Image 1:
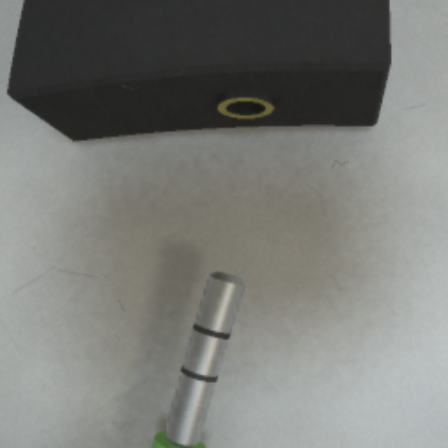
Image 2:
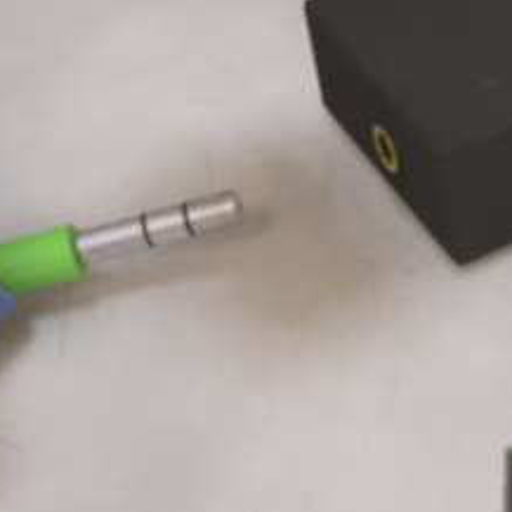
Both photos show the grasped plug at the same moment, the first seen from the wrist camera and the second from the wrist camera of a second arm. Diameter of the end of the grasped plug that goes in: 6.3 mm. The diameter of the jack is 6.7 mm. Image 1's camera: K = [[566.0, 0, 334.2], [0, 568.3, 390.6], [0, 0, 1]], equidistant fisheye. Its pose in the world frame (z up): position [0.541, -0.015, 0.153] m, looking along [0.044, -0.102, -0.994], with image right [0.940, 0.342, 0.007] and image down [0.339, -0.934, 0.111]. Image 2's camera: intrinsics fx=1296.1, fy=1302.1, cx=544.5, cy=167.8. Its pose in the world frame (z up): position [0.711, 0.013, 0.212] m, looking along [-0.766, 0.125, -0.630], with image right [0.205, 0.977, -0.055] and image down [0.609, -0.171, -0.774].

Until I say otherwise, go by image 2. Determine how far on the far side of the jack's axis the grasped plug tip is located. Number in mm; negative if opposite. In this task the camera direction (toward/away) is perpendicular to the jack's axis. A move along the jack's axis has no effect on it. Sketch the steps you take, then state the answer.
Image 2: tip at [241, 204], jack at [385, 148]
Image 1: tip at [228, 274], jack at [245, 108]
Let g be the gap along the axis, d the offset away from image 2's camera, and s the offset downward in image 2
s ≈ -0.3 mm
In image 2 it looks 27.9 mm out along the axis: 0.96 g + 0.27 d = 27.9
In image 1 it looks -2.0 mm across the axis (right is positive): -0.67 d + 0.75 s = -2.0
Solving: g = 28.3 mm, d = 2.6 mm
Answer: 2.6
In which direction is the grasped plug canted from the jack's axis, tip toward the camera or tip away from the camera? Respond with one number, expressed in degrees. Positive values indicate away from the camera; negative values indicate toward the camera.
-18
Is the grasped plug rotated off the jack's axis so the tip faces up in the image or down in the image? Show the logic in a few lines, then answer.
Tip at [241, 204]
30 mm back along its center line: [77, 248]
If it were straight, that would be at [78, 270]
The difference has a component of 20.7 px up in the image
At about 5.7 px/mm, that's 20.7 / 5.7 = 3.6 mm
Its rear end leans asin(3.6 / 30) = 7° that way, so its tip points down in the image
Answer: down
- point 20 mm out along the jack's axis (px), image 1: [241, 223]
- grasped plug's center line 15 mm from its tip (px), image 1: [202, 361]
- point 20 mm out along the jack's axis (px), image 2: [286, 188]
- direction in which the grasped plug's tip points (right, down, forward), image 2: [0.96, -0.26, 0.08]
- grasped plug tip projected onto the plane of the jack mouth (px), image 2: [381, 148]
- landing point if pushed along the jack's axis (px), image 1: [233, 111]
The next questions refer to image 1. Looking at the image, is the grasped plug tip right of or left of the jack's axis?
left
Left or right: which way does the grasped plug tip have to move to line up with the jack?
right
